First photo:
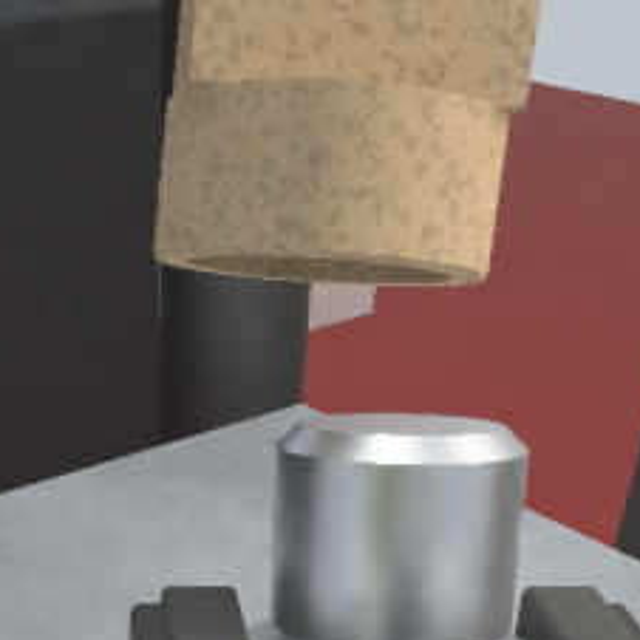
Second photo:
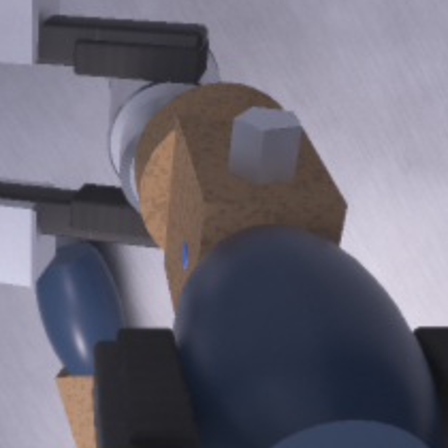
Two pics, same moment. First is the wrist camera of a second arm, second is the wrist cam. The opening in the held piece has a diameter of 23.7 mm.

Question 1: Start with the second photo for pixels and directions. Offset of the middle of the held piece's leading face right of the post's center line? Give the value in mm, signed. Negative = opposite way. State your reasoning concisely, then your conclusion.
Leading end at x=215, y=162, post at x=176, y=175
Gap along the axis ≈ 13.0 mm
Pushed straight on, it lands at x=210, y=140
Its miss has a component of 40.0 px right
Scale that way ≈ 5.29 px/mm
Offset = 40.0 / 5.29 = 7.6 mm
=> +7.6

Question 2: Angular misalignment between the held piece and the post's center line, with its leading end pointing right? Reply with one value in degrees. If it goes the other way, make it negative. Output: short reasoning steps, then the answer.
Leading end at x=215, y=162
50 mm back along its center line: x=266, y=304
If it were straight, that would be at x=243, y=278
The difference has a component of 19.2 px right
At about 7.42 px/mm, that's 19.2 / 7.42 = 2.6 mm
Its rear end leans asin(2.6 / 50) = 3° that way, so its leading end points left
=> -3

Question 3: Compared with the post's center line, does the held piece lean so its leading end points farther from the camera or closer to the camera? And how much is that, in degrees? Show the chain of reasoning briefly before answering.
Leading end at x=215, y=162
50 mm back along its center line: x=266, y=304
If it were straight, that would be at x=243, y=278
The difference has a component of 30.3 px farther from the camera
At about 6.49 px/mm, that's 30.3 / 6.49 = 4.7 mm
Its rear end leans asin(4.7 / 50) = 5° that way, so its leading end points closer to the camera
=> Closer, 5°

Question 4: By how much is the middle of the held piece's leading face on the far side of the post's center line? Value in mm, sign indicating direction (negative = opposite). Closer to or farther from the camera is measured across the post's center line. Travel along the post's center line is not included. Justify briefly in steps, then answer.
The second photo: leading end at x=215, y=162, post at x=176, y=175
The first photo: leading end at x=316, y=270, post at x=401, y=424
Let g be the gap along the axis, d the offset away from the second photo's camera, and s the offset to the right in the second photo
s ≈ 7.6 mm
In the second photo it looks -1.2 mm out along the axis: 0.33 g + 0.94 d - 0.05 s = -1.2
In the first photo it looks 13.4 mm out along the axis: 0.99 g + 0.05 d + 0.09 s = 13.4
Solving: g = 13.1 mm, d = -5.5 mm
=> -5.5

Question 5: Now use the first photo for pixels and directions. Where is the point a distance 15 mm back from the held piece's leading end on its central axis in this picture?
x=337, y=92

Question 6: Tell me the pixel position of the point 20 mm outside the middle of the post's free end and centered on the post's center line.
x=418, y=184

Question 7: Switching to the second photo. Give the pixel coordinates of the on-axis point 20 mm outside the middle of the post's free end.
x=180, y=212

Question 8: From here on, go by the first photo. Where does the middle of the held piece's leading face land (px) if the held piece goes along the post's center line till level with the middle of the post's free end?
x=309, y=417

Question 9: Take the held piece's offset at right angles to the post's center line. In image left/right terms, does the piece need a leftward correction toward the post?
No

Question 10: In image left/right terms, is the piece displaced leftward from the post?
Yes
